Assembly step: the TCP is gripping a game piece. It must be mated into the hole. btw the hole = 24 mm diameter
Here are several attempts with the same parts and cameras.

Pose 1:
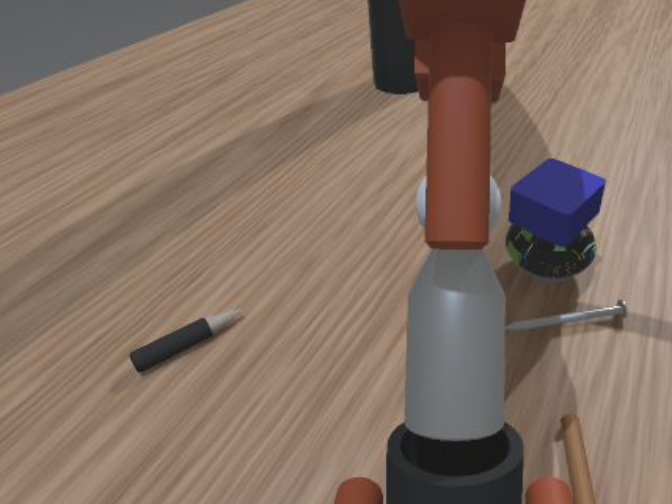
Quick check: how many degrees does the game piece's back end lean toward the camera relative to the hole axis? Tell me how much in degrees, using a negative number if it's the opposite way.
-11
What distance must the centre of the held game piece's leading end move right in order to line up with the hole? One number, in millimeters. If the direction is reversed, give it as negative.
0.4

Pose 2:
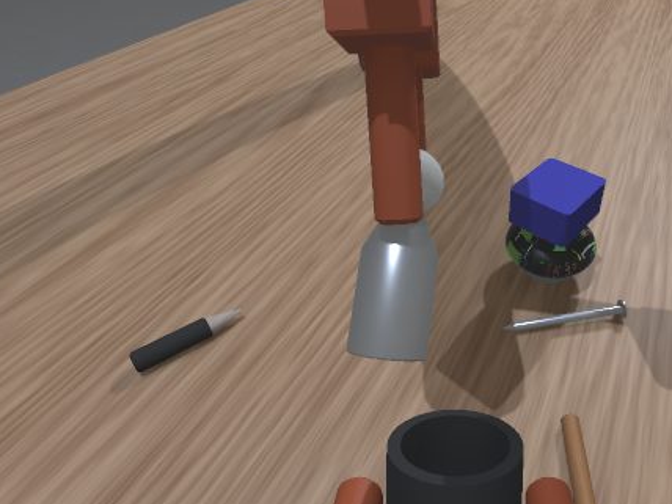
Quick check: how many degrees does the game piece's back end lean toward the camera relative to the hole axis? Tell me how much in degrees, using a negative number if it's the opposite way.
-15
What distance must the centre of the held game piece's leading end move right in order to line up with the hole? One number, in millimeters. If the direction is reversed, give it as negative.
16.8

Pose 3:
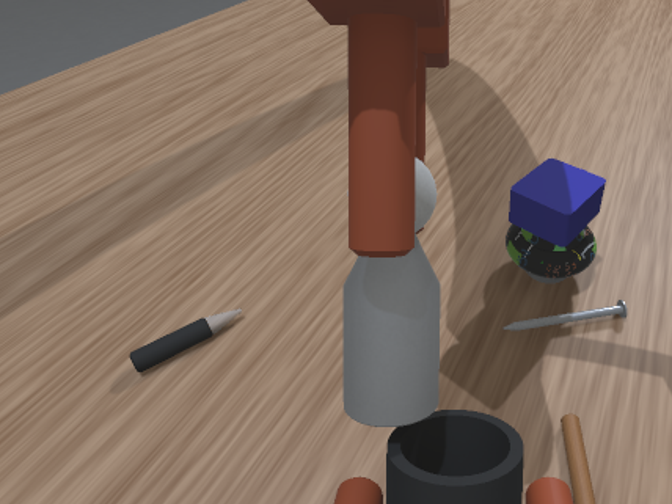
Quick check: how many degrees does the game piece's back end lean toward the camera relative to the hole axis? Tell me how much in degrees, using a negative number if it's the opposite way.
0
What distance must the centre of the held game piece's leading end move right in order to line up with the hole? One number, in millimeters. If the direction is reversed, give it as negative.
14.4

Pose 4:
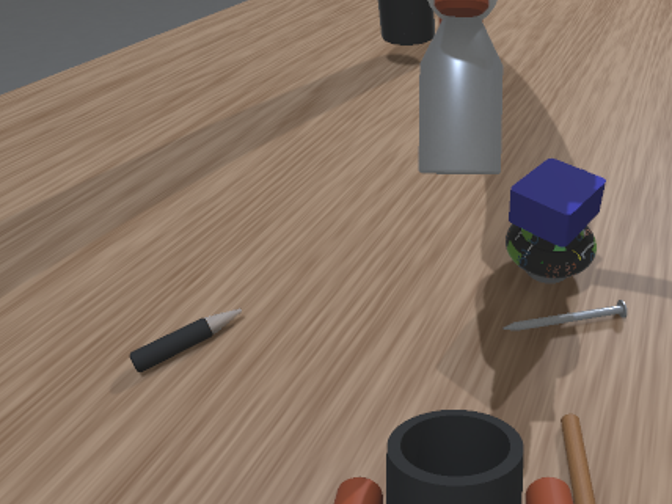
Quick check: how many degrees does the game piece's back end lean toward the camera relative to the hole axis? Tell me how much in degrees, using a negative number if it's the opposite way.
-3

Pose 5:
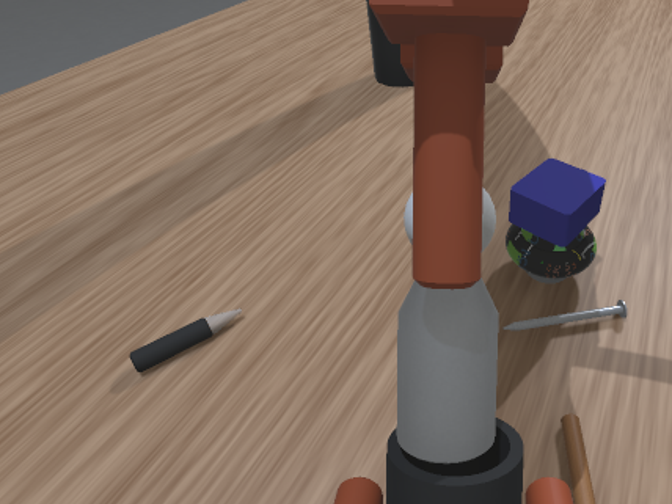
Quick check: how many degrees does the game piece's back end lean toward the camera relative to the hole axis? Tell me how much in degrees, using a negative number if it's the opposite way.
0
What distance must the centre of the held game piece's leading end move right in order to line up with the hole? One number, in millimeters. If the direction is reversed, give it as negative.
2.1

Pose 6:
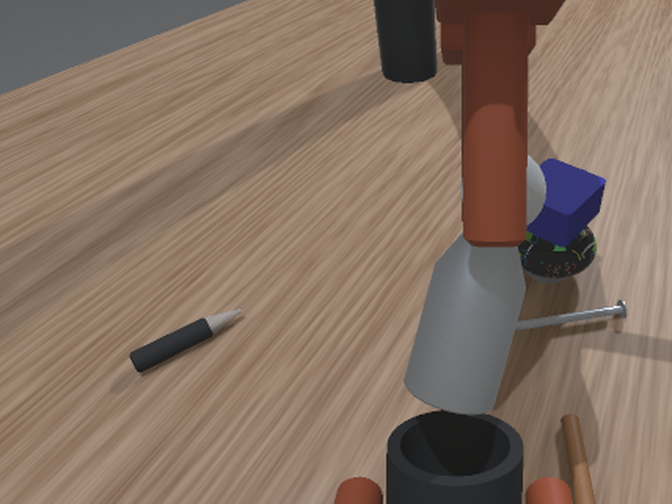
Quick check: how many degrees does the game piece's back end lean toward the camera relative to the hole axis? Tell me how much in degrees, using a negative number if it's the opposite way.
-4
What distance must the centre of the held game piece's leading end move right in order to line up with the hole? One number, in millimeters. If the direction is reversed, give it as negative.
1.7

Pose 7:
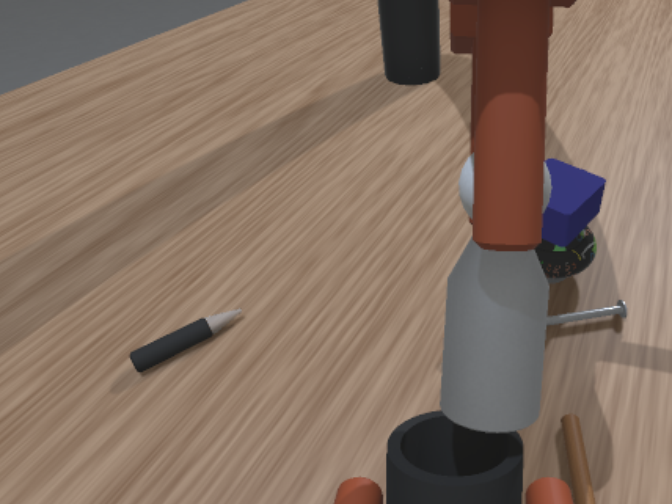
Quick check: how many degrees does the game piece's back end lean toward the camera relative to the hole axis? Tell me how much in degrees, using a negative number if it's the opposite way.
-1
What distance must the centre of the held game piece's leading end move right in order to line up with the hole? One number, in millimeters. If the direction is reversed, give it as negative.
-7.2

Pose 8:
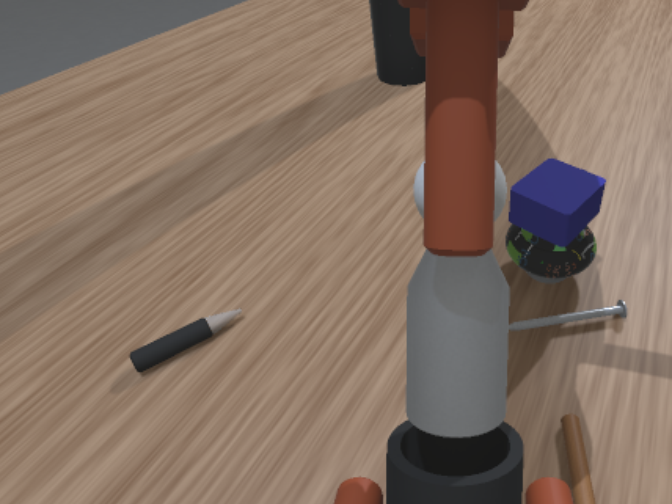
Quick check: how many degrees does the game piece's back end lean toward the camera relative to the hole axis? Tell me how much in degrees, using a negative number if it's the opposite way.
0
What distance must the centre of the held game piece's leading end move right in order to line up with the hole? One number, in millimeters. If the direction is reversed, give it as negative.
0.0
